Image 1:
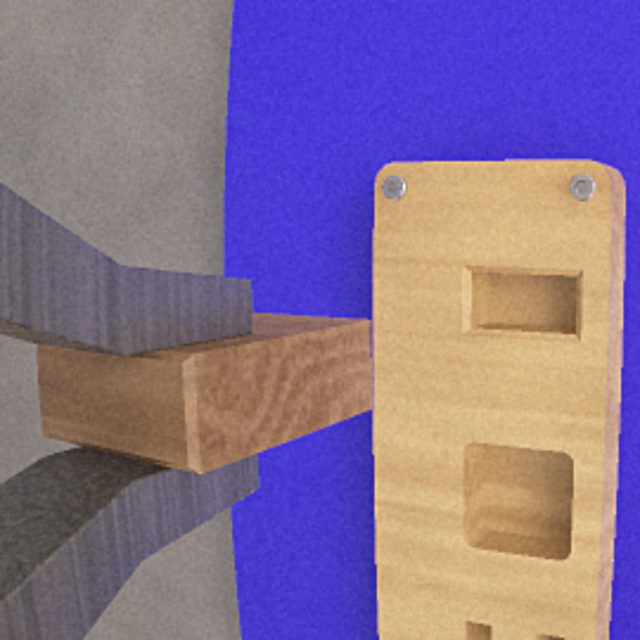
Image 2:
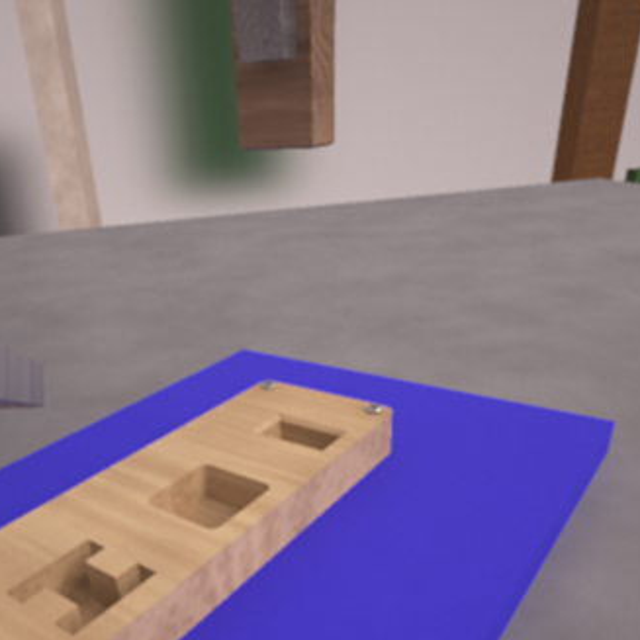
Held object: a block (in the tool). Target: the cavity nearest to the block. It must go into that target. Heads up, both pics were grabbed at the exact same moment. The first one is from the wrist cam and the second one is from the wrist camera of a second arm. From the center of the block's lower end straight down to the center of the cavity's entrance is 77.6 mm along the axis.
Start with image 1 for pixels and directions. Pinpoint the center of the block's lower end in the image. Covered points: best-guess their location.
[297, 356]
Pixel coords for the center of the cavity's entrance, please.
[520, 303]
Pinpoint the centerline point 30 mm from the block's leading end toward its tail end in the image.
[114, 398]
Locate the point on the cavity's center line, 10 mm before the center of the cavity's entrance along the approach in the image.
[503, 307]
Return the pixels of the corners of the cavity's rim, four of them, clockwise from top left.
[468, 272], [575, 276], [574, 335], [468, 328]
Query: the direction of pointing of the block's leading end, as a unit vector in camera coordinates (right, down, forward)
[0.34, 0.00, 0.94]
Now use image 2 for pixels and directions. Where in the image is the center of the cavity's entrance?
[299, 431]
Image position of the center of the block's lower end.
[286, 147]
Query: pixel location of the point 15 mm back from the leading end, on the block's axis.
[284, 76]
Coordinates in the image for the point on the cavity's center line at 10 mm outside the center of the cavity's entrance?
[298, 401]
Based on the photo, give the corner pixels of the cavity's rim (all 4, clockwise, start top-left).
[257, 430], [279, 416], [341, 432], [320, 448]
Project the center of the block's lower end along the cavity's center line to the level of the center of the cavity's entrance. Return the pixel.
[296, 430]
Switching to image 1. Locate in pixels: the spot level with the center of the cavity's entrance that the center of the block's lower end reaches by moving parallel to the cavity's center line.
[515, 303]
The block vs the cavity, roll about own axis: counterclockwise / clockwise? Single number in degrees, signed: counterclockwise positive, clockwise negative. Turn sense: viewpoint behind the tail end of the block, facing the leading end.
1
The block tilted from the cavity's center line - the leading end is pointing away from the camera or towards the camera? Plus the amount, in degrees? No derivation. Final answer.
0°
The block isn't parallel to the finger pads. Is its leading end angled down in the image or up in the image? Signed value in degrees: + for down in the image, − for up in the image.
0
